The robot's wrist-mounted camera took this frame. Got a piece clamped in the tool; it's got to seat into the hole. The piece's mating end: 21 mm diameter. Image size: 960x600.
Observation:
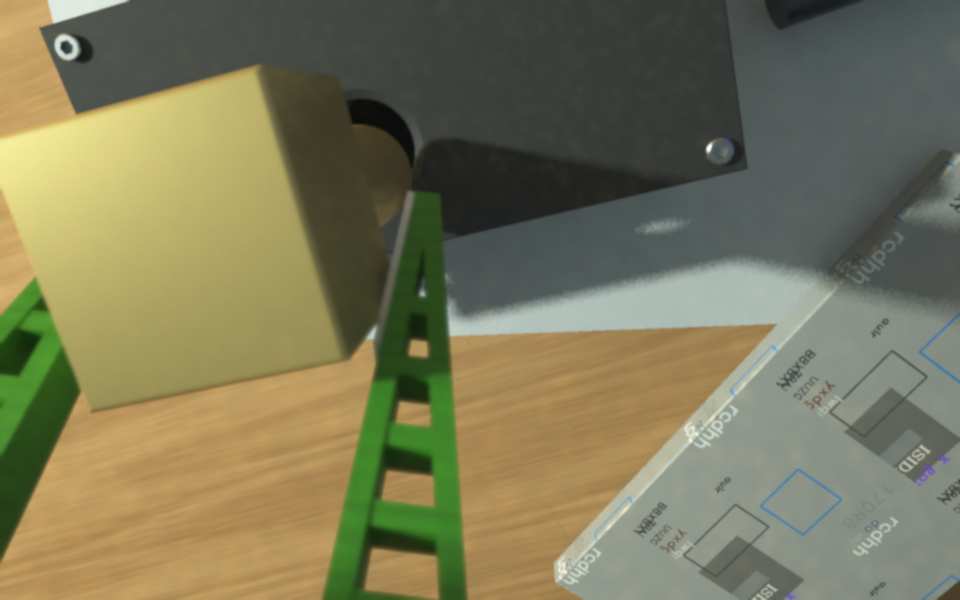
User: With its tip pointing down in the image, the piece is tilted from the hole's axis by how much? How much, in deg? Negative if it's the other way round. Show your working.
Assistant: Tip at (364, 176)
50 mm back along its center line: (279, 209)
If it were straight, that would be at (290, 237)
The difference has a component of 27.9 px up in the image
At about 6.88 px/mm, that's 27.9 / 6.88 = 4.1 mm
Its tail end leans asin(4.1 / 50) = 5° that way, so its tip points down in the image
Answer: 5

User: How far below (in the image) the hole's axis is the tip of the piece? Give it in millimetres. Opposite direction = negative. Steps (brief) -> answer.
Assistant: Tip at (364, 176), hole at (364, 151)
Gap along the axis ≈ 9.9 mm
Pushed straight in, it lands at (373, 168)
Its miss has a component of 17.1 px down in the image
Scale that way ≈ 4.55 px/mm
Offset = 17.1 / 4.55 = 3.8 mm
Answer: 3.8

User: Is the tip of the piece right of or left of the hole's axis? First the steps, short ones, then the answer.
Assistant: Tip at (364, 176), hole at (364, 151)
Gap along the axis ≈ 9.9 mm
Pushed straight in, it lands at (373, 168)
Its miss has a component of 8.5 px right
Scale that way ≈ 4.47 px/mm
Offset = 8.5 / 4.47 = 1.9 mm
Answer: Right

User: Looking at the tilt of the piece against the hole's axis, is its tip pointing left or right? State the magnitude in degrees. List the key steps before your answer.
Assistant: Tip at (364, 176)
50 mm back along its center line: (279, 209)
If it were straight, that would be at (290, 237)
The difference has a component of 9.1 px left
At about 6.89 px/mm, that's 9.1 / 6.89 = 1.3 mm
Its tail end leans asin(1.3 / 50) = 1° that way, so its tip points right
Answer: 1 deg right

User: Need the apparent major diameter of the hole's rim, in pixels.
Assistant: 105

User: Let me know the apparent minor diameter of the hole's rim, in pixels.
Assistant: 98

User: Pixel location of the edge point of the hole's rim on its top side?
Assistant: (361, 98)

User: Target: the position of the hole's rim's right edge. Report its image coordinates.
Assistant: (414, 151)

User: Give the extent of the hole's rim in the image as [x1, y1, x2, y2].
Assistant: [314, 99, 414, 201]

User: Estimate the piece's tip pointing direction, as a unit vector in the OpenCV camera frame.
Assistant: [0.08, -0.26, 0.96]
